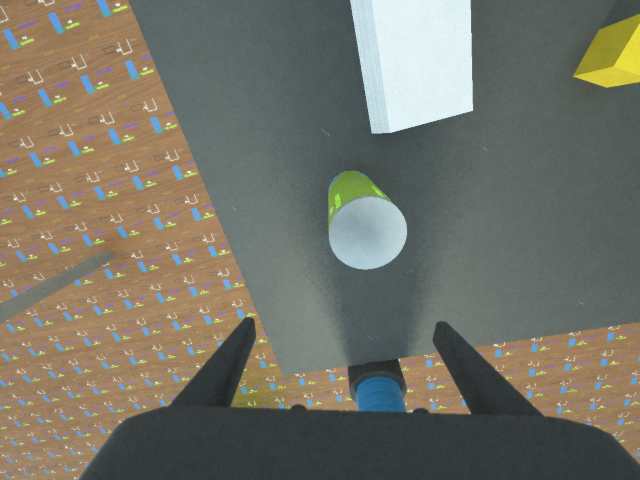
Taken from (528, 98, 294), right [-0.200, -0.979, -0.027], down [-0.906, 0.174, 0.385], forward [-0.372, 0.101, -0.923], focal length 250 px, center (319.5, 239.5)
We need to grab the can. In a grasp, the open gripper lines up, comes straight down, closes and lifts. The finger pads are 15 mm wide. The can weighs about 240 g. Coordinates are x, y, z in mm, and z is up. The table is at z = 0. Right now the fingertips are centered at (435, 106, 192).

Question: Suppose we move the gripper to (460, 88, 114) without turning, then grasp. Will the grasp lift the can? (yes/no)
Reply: yes
